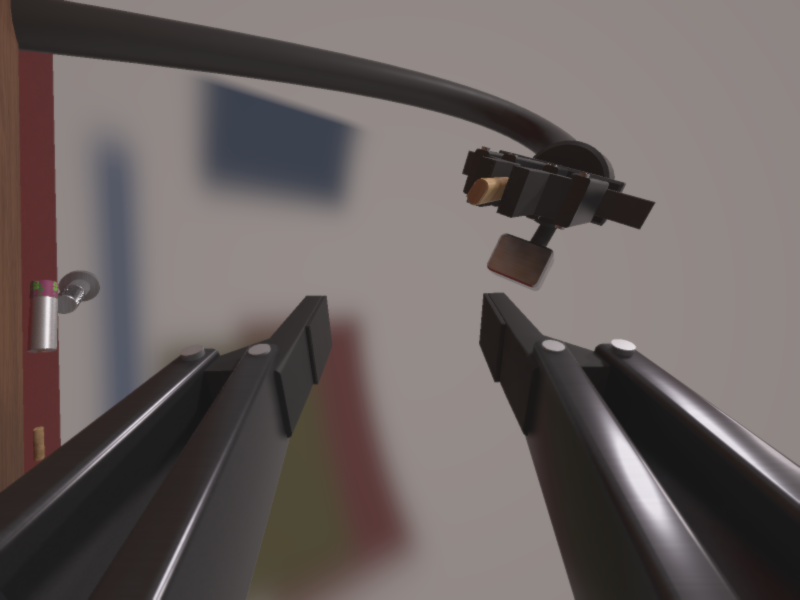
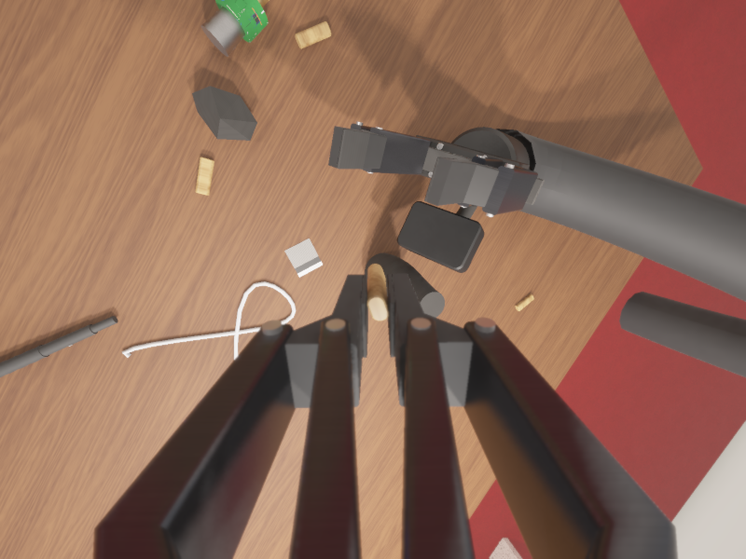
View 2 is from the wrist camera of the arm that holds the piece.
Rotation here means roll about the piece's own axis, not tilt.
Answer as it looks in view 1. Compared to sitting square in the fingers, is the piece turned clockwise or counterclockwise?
Clockwise

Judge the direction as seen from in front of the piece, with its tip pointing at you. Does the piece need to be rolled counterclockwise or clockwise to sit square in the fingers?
Counterclockwise

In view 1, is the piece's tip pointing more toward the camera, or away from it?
Toward
